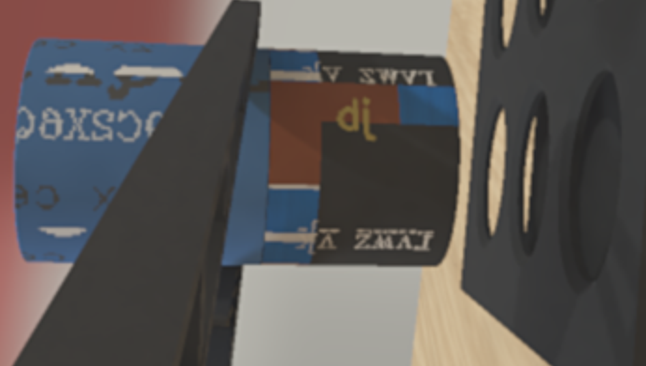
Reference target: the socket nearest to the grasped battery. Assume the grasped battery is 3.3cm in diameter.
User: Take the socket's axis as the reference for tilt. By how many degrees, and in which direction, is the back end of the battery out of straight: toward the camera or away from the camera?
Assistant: 5.6°, toward the camera
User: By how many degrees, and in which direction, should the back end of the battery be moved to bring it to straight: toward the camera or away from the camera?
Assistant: 5.6°, away from the camera
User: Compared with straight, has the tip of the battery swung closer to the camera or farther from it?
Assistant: farther
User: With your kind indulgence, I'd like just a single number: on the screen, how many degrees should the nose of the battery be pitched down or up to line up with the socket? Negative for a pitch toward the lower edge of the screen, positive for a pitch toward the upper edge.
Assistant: -3.7°
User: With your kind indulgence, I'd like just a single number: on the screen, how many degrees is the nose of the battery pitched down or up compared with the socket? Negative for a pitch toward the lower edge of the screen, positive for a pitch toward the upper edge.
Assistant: +3.7°
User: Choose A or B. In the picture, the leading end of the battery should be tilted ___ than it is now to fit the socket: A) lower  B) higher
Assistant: A
